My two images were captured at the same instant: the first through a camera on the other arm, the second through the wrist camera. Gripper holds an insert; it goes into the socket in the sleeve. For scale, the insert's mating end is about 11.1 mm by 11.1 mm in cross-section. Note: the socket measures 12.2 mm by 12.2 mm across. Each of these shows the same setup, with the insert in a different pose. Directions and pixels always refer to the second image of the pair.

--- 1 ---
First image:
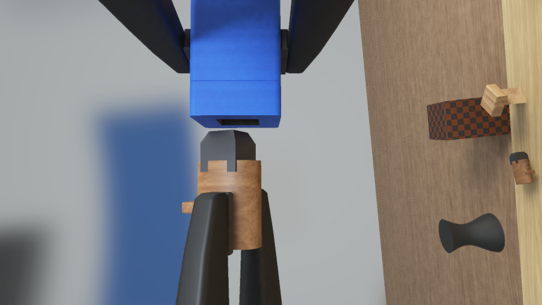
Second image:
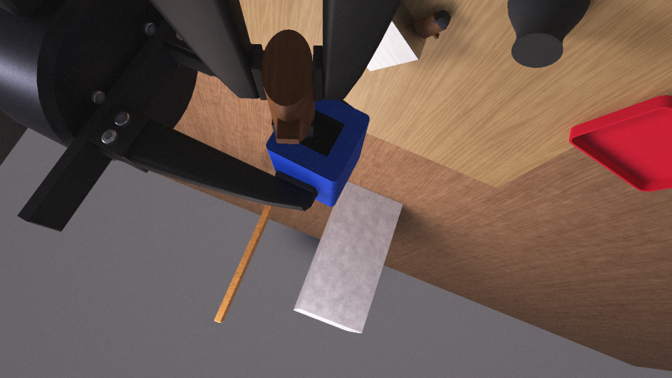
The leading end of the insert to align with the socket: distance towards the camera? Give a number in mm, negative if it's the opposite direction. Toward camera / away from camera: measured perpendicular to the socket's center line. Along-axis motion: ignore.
+2
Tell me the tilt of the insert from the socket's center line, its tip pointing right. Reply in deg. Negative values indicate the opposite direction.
0
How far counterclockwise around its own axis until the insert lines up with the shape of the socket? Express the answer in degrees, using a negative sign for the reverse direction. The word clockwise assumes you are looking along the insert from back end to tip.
-26
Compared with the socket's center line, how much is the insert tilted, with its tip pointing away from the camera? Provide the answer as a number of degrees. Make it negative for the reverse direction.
0
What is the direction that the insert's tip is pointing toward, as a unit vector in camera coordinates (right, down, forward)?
[-0.04, 0.26, 0.97]

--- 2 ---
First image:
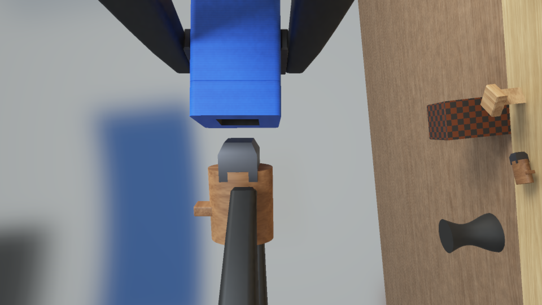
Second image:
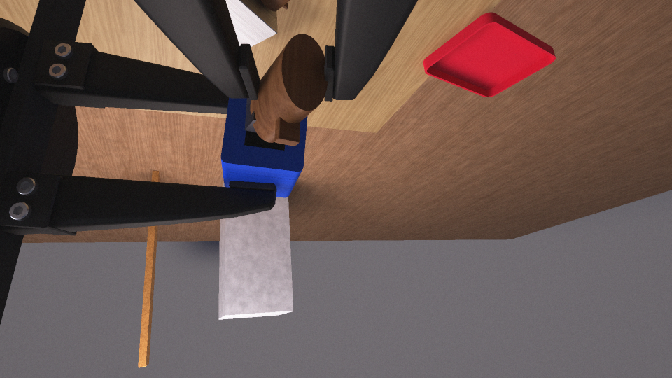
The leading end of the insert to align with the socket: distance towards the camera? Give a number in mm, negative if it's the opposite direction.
0
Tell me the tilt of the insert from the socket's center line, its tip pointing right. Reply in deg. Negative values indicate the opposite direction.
-16
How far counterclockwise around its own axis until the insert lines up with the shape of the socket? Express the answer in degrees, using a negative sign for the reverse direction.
-3
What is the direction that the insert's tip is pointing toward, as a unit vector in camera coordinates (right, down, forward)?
[-0.49, 0.22, 0.84]

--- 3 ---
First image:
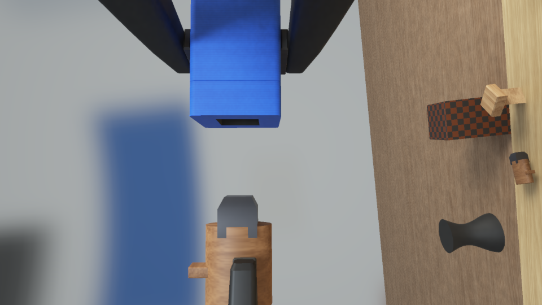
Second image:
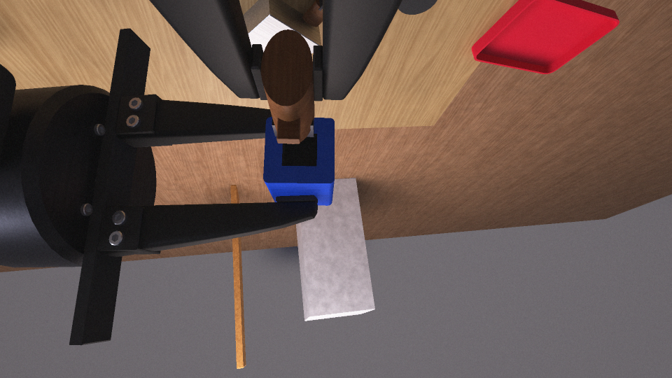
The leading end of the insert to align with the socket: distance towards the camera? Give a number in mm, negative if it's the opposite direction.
0
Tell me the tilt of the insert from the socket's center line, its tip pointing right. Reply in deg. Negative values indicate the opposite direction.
0
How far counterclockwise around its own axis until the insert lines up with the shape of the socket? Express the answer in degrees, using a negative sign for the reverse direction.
0
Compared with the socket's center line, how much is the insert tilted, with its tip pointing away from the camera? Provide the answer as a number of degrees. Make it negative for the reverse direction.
0
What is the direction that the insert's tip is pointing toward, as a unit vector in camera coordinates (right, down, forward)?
[-0.04, 0.26, 0.97]

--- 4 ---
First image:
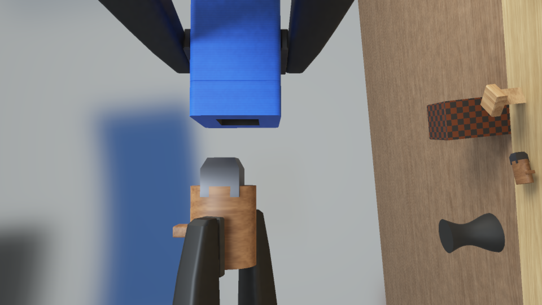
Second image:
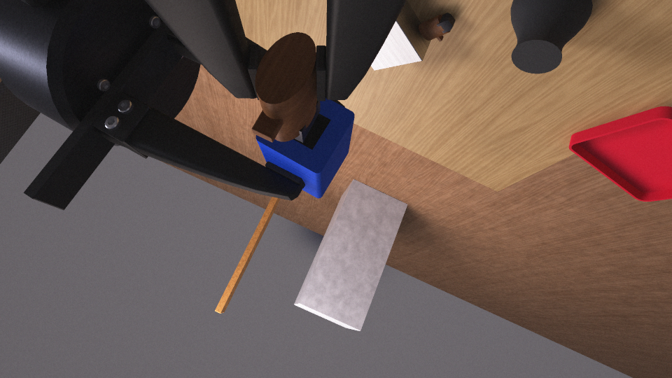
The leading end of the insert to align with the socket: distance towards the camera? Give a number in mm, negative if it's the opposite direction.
-3
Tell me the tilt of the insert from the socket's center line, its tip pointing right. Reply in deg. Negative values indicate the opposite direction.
0
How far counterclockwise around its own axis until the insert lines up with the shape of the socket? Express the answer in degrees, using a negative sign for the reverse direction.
-4
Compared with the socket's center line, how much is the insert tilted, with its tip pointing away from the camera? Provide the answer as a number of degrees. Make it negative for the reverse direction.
0
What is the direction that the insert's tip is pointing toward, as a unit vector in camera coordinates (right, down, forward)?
[-0.03, 0.25, 0.97]
